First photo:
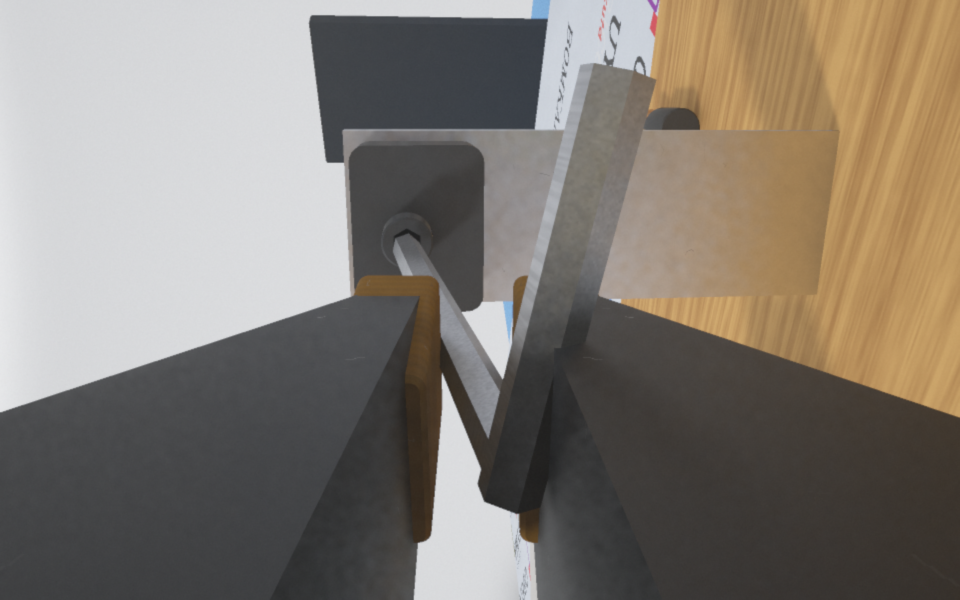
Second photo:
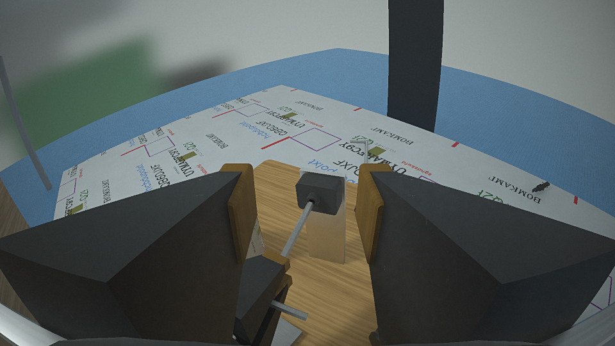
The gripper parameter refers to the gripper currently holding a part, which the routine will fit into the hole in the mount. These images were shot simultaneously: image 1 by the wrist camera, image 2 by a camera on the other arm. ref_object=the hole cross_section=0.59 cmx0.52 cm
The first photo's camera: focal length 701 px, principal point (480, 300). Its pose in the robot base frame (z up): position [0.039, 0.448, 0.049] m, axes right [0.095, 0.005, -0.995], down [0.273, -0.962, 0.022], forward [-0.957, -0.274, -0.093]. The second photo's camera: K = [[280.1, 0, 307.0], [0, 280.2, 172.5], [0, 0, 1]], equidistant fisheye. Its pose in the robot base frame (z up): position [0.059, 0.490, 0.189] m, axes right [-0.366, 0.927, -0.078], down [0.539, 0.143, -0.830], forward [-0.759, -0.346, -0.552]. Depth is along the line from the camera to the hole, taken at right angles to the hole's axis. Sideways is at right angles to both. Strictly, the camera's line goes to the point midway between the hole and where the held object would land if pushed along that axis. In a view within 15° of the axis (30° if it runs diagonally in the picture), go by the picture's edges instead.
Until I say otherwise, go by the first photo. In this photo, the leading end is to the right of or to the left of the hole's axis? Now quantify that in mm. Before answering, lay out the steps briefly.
Leading end at (405, 246), hole at (407, 243)
Gap along the axis ≈ 2.4 mm
Pushed straight in, it lands at (405, 244)
Its miss has a component of 1.2 px to the left
Scale that way ≈ 5.2 px/mm
Offset = 1.2 / 5.2 = 0.2 mm
=> left, 0.2 mm

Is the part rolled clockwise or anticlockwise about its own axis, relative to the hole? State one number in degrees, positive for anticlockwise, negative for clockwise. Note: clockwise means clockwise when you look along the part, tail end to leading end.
-13

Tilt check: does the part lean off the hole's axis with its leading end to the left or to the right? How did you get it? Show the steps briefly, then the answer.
Leading end at (405, 246)
50 mm back along its center line: (446, 327)
If it were straight, that would be at (403, 328)
The difference has a component of 43.6 px to the right
At about 8.2 px/mm, that's 43.6 / 8.2 = 5.3 mm
Its tail end leans asin(5.3 / 50) = 6° that way, so its leading end points to the left
=> left

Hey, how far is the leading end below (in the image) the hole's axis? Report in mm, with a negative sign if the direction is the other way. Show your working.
Leading end at (405, 246), hole at (407, 243)
Gap along the axis ≈ 2.4 mm
Pushed straight in, it lands at (405, 244)
Its miss has a component of 0.6 px toward the bottom of the picture
Scale that way ≈ 5.09 px/mm
Offset = 0.6 / 5.09 = 0.1 mm
=> +0.1

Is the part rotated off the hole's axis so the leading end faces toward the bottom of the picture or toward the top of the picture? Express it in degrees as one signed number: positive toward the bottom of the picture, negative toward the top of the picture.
0

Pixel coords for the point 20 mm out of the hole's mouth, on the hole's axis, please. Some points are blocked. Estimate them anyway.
(406, 267)

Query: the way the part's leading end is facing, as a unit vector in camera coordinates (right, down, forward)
[-0.20, -0.27, 0.94]

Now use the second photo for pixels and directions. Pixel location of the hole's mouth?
(311, 202)

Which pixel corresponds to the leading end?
(310, 203)

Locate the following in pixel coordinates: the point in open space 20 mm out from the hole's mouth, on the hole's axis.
(302, 218)

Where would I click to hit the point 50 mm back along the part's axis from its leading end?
(284, 255)

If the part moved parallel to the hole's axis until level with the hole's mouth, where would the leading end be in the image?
(311, 201)

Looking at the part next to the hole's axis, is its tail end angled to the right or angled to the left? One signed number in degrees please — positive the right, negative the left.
+3

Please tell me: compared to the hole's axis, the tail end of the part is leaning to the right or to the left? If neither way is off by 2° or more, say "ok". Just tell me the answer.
right
